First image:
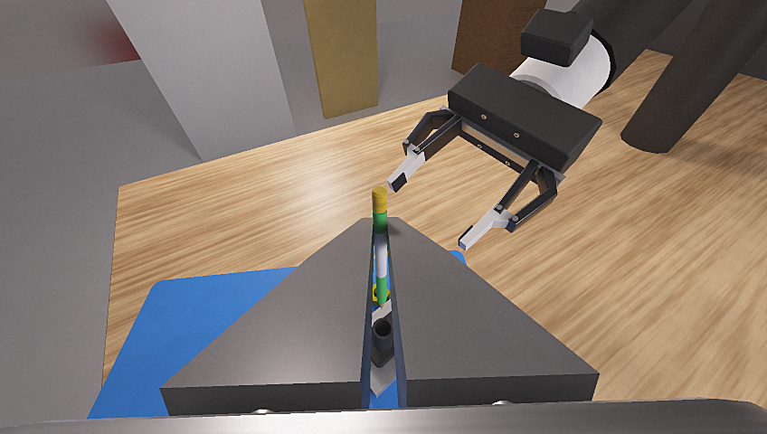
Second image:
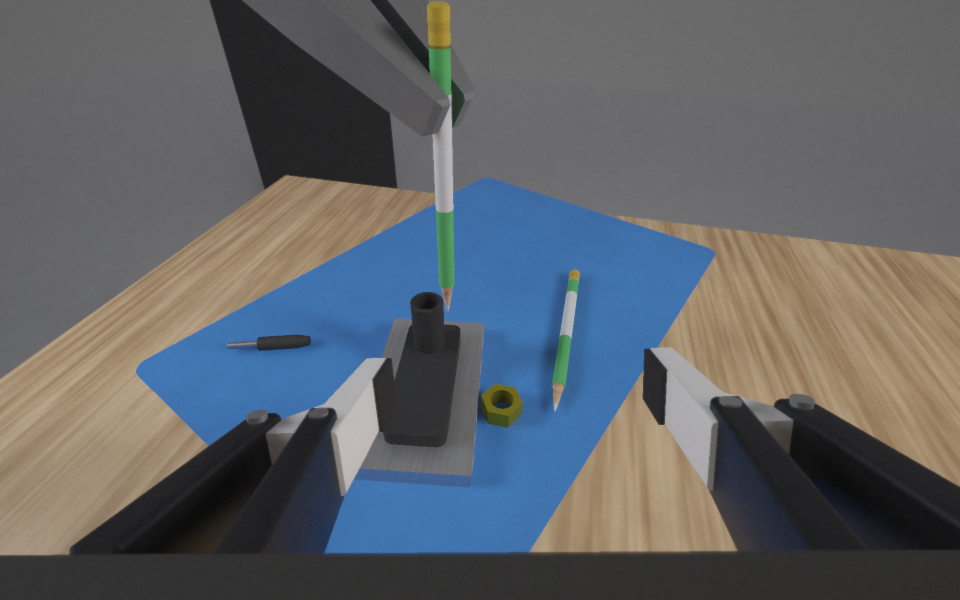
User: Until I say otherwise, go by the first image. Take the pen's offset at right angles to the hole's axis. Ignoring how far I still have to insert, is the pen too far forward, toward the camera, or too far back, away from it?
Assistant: It's too far back.
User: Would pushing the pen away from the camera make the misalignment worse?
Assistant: Yes
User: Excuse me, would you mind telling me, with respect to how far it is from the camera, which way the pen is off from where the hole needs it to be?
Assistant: Too far from the camera
